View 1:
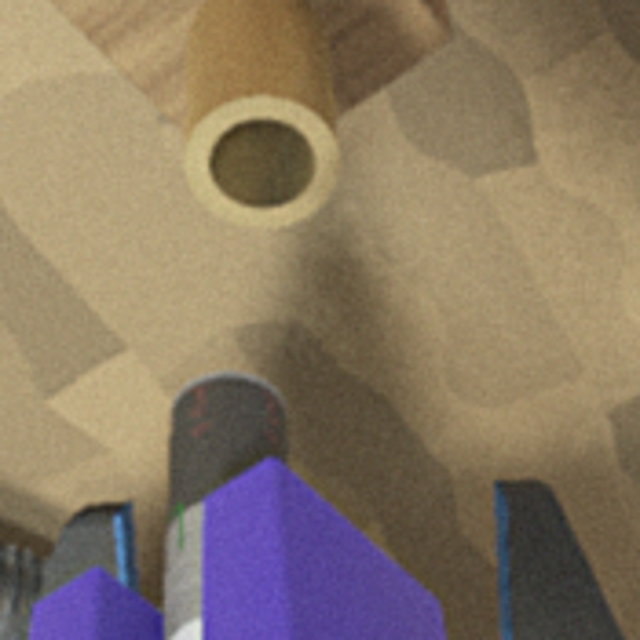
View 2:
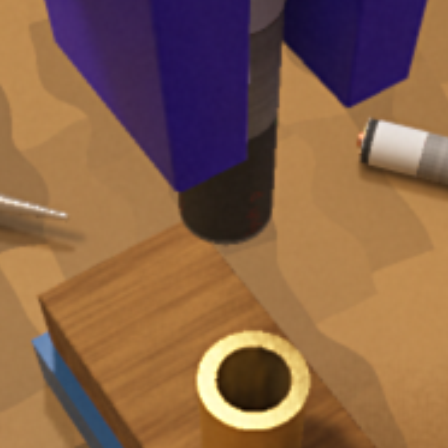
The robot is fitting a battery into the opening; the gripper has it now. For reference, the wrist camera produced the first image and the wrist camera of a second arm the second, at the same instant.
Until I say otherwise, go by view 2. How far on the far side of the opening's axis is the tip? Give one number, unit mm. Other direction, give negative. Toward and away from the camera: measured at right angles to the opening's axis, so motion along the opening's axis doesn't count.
-0.3

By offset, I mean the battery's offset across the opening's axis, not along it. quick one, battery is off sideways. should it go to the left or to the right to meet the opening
to the right

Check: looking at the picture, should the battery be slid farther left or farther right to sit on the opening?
Farther right
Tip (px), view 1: (228, 413)
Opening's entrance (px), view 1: (262, 164)
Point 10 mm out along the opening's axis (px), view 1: (264, 217)
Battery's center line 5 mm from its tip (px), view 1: (228, 450)
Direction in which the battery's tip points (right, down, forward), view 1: [-0.08, -0.67, 0.74]
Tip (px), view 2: (225, 209)
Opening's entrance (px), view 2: (253, 379)
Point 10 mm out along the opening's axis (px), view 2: (255, 344)
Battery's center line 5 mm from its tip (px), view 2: (225, 180)
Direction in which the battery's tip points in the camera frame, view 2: [-0.04, 0.48, 0.88]
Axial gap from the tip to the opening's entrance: 40.3 mm
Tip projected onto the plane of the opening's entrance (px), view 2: (226, 380)
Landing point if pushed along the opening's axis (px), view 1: (225, 169)

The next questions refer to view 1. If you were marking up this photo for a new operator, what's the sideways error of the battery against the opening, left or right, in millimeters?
Left, 3.9 mm
